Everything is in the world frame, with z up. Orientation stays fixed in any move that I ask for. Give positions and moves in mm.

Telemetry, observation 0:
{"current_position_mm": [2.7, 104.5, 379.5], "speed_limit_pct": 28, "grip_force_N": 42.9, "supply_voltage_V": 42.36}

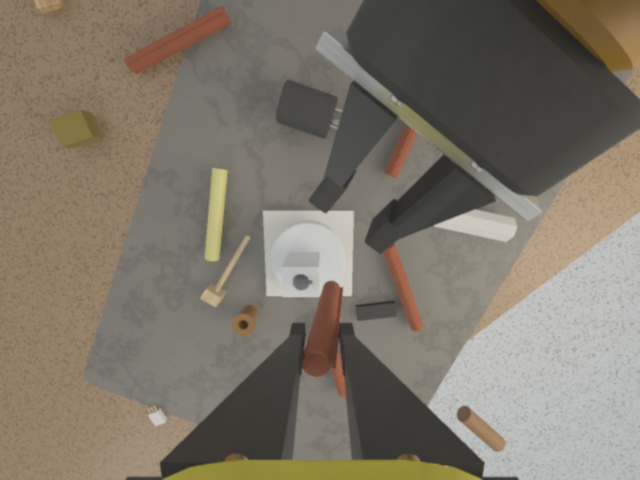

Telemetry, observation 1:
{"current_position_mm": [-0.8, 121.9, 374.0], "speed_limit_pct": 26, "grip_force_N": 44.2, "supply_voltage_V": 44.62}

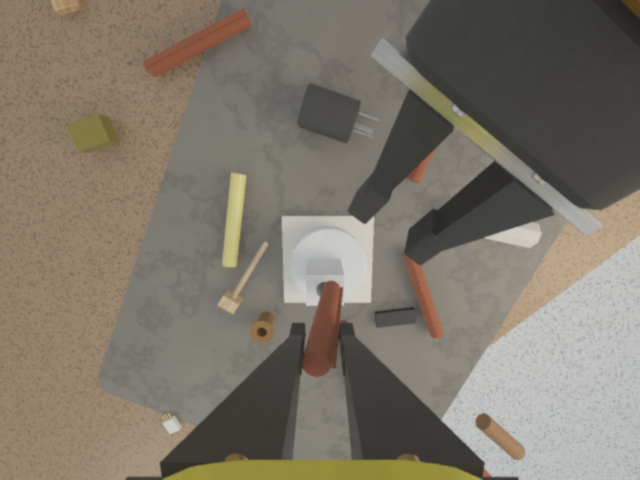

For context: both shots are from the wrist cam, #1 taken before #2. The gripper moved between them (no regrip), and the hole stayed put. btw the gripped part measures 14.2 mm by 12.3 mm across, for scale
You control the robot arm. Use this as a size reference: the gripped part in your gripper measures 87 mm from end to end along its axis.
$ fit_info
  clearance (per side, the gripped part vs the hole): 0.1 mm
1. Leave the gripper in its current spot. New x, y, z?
[-0.8, 121.9, 374.0]
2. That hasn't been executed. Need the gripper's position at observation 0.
[2.7, 104.5, 379.5]
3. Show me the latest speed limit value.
26%
